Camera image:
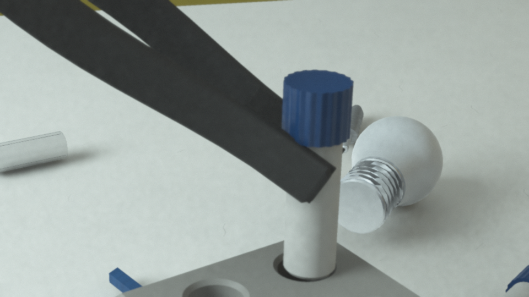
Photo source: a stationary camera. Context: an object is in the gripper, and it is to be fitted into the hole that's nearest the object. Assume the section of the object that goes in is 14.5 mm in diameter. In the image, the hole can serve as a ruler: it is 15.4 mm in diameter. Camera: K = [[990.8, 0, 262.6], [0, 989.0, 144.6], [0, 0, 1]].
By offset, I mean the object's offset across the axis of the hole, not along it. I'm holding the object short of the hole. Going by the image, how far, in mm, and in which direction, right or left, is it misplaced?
1.2 mm, right

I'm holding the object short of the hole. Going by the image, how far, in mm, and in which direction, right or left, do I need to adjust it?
1.2 mm, left

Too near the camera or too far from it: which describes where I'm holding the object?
Too near the camera.

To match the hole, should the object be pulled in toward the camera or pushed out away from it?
Pushed out
